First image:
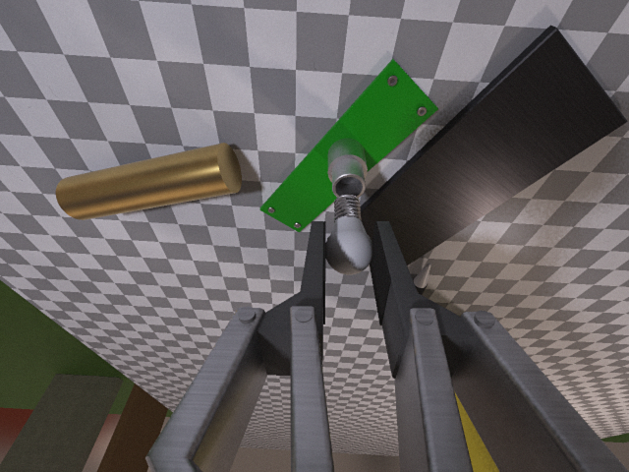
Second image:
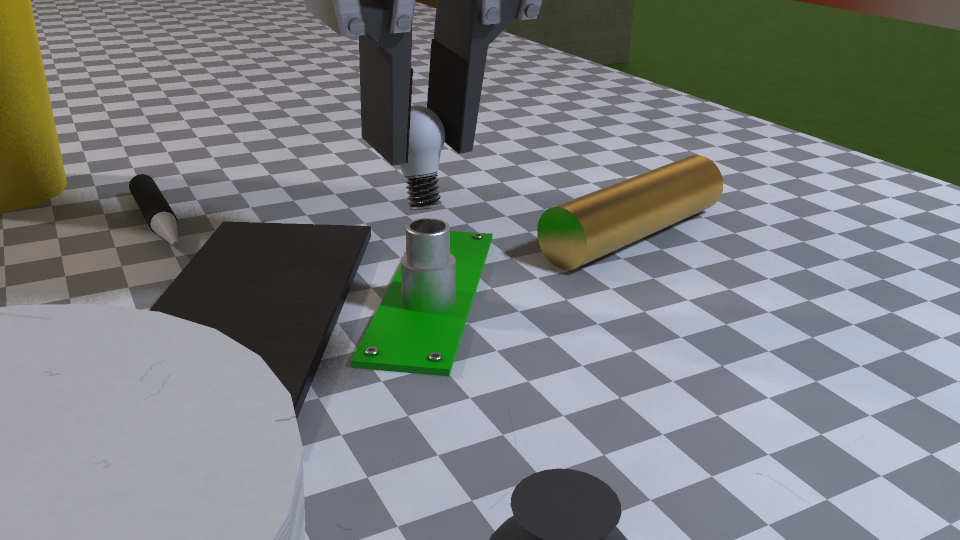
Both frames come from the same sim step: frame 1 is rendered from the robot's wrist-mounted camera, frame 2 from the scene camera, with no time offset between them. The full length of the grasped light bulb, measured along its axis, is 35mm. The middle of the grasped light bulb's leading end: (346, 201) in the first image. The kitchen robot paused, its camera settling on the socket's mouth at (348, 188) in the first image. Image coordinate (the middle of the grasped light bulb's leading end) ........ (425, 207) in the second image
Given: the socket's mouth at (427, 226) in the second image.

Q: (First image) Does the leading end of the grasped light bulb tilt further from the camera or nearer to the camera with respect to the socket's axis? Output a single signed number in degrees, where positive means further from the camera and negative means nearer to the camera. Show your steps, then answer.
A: If it were straight, the grasped light bulb would be seen about 40° from end-on
It's seen about 55° from end-on
Its tail end leans 55 - 40 = 15° further from the camera, so its leading end points nearer to the camera
Final answer: -15
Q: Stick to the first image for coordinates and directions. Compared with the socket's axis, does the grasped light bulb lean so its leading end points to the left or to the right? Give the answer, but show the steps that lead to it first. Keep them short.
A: Leading end at (346, 201)
30 mm back along its center line: (349, 261)
If it were straight, that would be at (350, 251)
The difference has a component of 2.3 px to the left
At about 2.54 px/mm, that's 2.3 / 2.54 = 0.9 mm
Its tail end leans asin(0.9 / 30) = 2° that way, so its leading end points to the right
Final answer: Right
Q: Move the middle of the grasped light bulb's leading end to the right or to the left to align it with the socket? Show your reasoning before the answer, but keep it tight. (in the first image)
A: Leading end at (346, 201), socket at (348, 188)
Gap along the axis ≈ 5.8 mm
Pushed straight in, it lands at (346, 193)
Its miss has a component of 3.0 px to the left
Scale that way ≈ 2.16 px/mm
Offset = 3.0 / 2.16 = 1.4 mm
Final answer: Right
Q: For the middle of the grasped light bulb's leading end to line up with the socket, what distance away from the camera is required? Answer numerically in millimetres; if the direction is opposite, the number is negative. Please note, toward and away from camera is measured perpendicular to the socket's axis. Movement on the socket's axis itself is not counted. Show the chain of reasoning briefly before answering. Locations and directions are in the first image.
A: The first image: leading end at (346, 201), socket at (348, 188)
The second image: leading end at (425, 207), socket at (427, 226)
Let g be the gap along the axis, d the offset away from the first image's camera, and s the offset to the right in the first image
s ≈ -1.4 mm
In the first image it looks 5.9 mm out along the axis: 0.6 g + 0.8 d + 0.01 s = 5.9
In the second image it looks 6.6 mm out along the axis: 0.92 g + 0.31 d - 0.23 s = 6.6
Solving: g = 5.8 mm, d = 3.0 mm
Final answer: -3.0
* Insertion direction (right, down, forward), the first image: [0.04, -0.73, 0.68]
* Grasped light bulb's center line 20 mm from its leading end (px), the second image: (417, 149)
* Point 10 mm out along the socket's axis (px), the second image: (427, 199)
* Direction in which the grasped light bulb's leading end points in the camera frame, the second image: [0.12, 0.97, 0.23]
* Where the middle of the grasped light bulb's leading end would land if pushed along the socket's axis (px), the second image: (425, 222)
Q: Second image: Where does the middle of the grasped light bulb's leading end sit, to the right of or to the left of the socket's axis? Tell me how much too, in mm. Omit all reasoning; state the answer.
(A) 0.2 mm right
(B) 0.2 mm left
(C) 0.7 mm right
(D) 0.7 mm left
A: D
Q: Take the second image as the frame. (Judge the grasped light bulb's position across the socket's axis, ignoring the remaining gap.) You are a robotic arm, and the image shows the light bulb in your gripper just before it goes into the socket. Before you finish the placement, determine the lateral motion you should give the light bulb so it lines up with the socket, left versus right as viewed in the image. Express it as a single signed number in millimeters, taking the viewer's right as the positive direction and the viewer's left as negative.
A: +0.7 mm
